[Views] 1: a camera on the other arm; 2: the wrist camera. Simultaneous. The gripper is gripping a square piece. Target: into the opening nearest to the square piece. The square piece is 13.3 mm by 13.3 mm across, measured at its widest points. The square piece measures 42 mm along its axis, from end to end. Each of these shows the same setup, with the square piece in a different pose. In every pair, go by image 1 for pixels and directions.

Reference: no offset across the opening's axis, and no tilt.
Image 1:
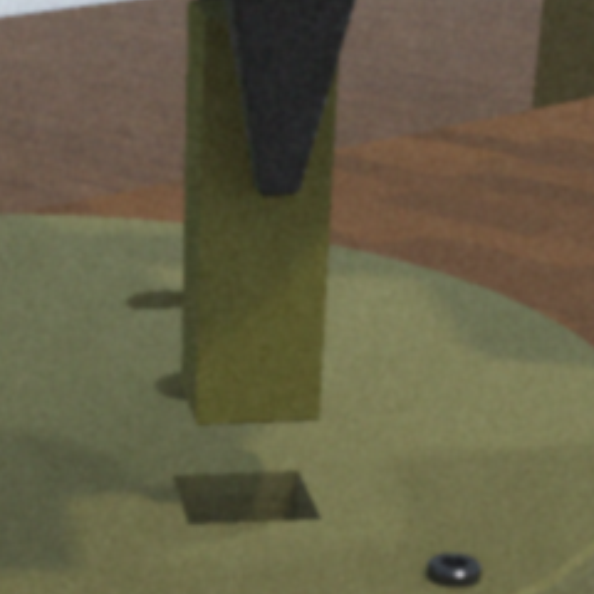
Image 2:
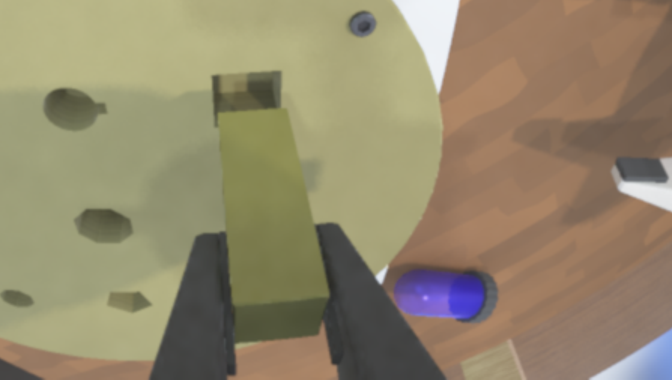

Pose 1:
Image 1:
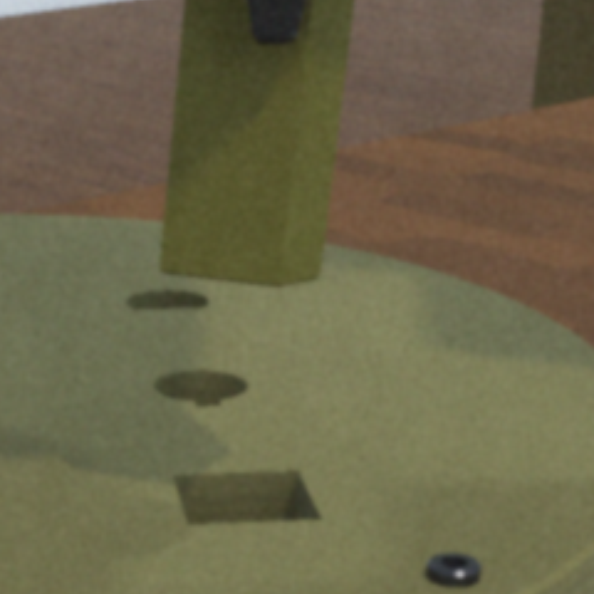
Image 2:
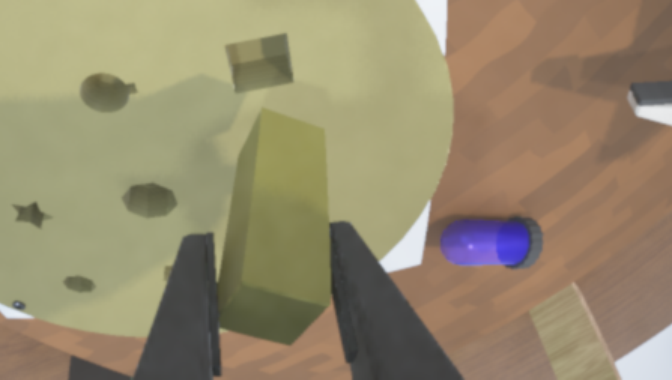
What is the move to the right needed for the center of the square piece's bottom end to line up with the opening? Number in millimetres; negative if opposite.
1
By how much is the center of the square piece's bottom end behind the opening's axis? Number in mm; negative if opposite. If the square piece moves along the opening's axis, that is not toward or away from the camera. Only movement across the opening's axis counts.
-1
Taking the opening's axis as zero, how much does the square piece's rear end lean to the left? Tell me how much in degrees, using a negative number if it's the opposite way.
-4
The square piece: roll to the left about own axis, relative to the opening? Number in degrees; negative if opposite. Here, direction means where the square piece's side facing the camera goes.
30
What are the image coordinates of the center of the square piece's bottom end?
(240, 276)
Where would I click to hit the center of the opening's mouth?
(244, 496)
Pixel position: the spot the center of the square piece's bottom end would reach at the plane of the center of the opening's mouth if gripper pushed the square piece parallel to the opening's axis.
(233, 500)

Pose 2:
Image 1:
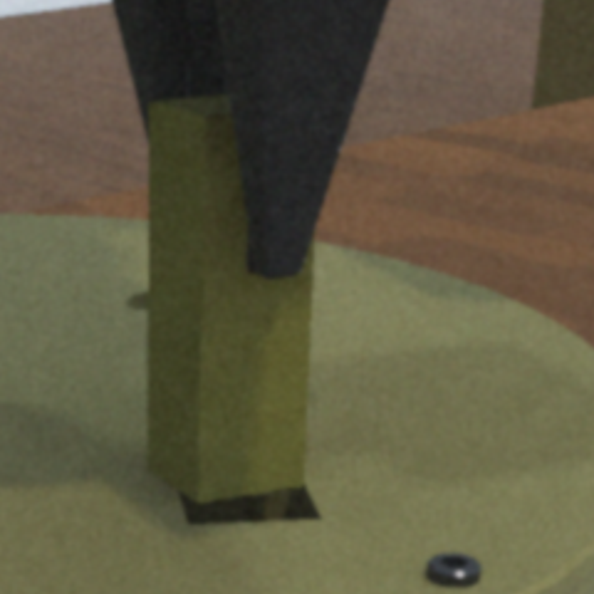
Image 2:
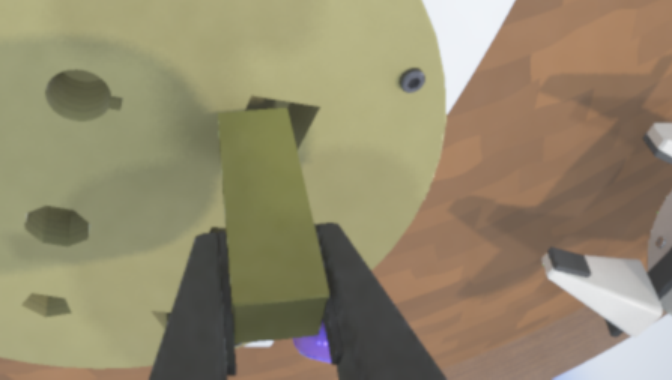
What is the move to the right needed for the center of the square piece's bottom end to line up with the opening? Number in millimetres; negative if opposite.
2
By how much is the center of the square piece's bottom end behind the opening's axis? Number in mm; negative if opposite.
4
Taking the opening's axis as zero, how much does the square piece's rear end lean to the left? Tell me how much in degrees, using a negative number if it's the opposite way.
0
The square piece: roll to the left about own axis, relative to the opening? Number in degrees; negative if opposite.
-19
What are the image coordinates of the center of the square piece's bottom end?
(224, 479)
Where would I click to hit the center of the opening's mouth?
(244, 496)
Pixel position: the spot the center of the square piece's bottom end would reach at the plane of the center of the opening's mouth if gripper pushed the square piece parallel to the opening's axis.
(224, 484)
